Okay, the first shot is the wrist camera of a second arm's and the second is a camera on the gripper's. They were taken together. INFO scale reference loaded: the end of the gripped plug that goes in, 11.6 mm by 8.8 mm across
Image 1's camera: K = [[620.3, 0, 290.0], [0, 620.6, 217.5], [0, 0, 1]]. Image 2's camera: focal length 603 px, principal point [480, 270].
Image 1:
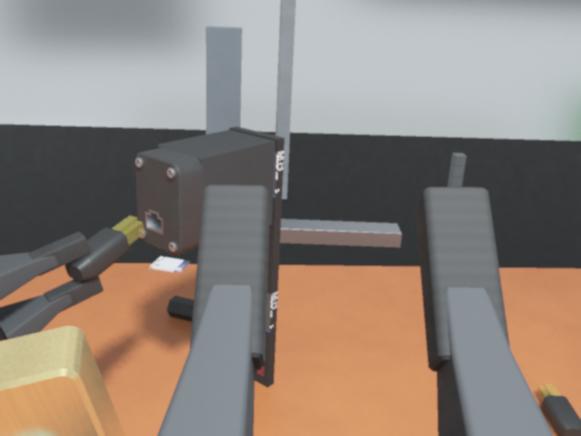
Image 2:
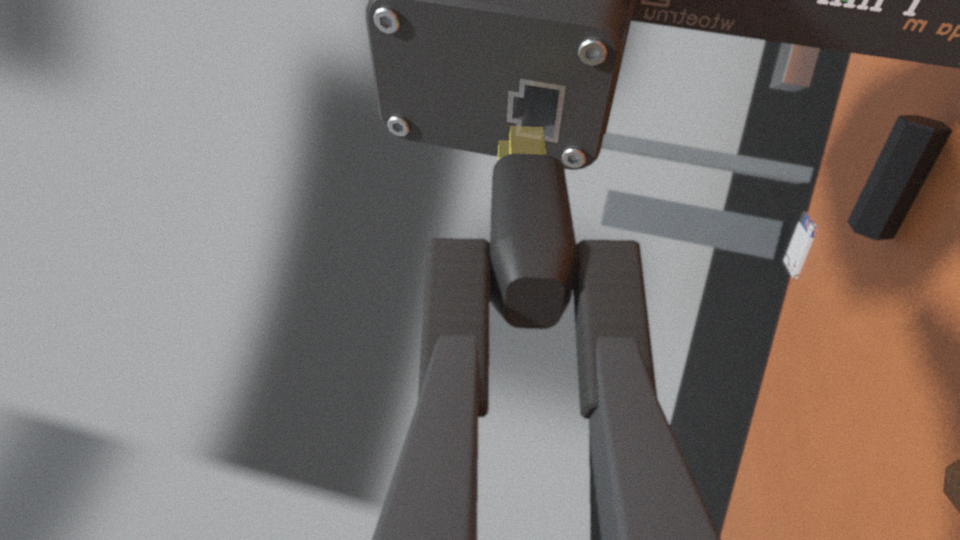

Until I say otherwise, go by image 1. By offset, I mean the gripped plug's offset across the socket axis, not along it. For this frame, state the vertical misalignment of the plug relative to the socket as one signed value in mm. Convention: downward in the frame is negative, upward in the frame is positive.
+2.1 mm

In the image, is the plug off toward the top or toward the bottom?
Top

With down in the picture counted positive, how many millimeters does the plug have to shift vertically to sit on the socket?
2.1 mm

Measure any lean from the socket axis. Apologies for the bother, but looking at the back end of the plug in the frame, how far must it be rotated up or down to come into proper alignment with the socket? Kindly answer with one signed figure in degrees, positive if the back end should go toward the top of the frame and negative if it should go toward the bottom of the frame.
+16.4°

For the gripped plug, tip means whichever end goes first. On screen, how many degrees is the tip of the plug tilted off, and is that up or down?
16.4°, up

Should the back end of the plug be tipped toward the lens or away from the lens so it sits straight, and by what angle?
Away from the lens, 4.4°

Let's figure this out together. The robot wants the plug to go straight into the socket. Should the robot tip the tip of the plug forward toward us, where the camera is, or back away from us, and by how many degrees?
Forward toward us, 4.4 degrees.

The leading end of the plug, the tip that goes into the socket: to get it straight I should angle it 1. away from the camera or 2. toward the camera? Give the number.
2

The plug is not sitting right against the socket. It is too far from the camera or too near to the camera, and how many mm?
Too far from the camera, by 2.1 mm.
